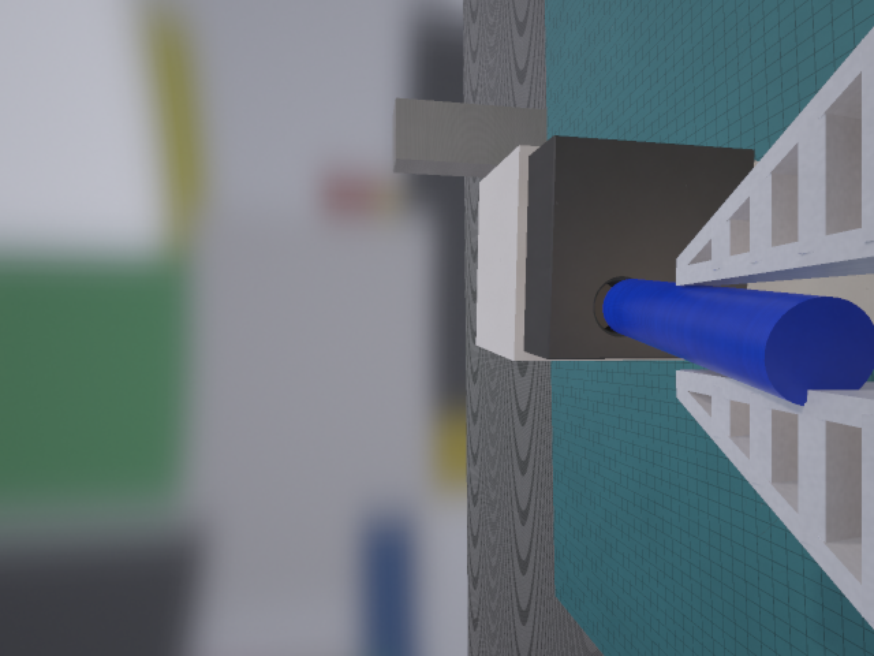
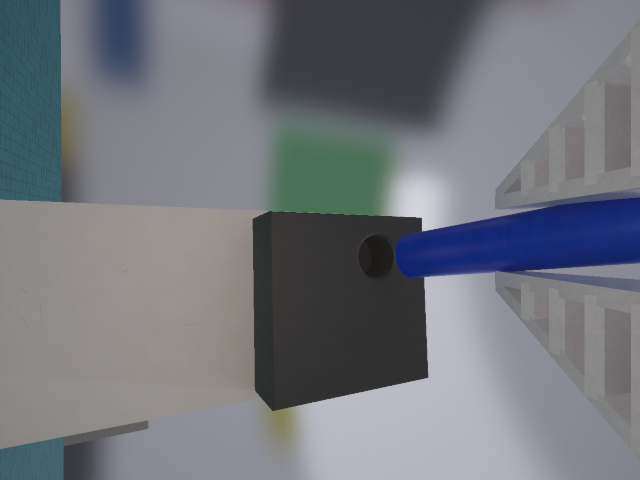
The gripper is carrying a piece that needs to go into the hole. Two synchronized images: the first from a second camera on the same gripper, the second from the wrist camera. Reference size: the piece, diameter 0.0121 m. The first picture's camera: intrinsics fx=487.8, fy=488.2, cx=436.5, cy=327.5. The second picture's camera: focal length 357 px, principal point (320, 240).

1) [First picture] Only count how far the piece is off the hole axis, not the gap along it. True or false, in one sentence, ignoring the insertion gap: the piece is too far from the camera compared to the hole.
False, it is not too far from the camera.
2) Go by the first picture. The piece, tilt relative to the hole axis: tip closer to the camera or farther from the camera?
farther
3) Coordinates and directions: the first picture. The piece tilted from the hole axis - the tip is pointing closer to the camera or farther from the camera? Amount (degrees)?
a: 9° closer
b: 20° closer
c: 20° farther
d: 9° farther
d
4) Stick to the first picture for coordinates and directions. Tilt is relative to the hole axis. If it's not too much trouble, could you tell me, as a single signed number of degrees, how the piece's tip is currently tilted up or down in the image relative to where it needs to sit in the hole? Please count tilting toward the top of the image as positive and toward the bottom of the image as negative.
+4°
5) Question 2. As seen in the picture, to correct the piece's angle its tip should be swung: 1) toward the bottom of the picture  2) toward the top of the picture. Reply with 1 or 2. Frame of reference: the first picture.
1
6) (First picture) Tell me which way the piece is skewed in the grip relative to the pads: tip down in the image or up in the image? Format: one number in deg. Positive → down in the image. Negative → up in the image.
-8
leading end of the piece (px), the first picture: (631, 307)
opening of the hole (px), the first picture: (621, 306)
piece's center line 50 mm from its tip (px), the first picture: (806, 349)
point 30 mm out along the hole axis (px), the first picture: (713, 310)
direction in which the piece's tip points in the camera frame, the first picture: [0.01, -0.14, 0.99]
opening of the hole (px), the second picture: (377, 256)
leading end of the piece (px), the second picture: (410, 255)
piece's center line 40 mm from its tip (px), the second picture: (578, 234)
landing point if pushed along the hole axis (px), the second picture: (388, 256)
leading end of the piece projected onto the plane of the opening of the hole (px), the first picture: (607, 306)
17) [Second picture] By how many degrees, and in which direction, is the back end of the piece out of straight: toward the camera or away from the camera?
9°, away from the camera
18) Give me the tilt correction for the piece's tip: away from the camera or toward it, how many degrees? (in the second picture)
Away from the camera, 9°
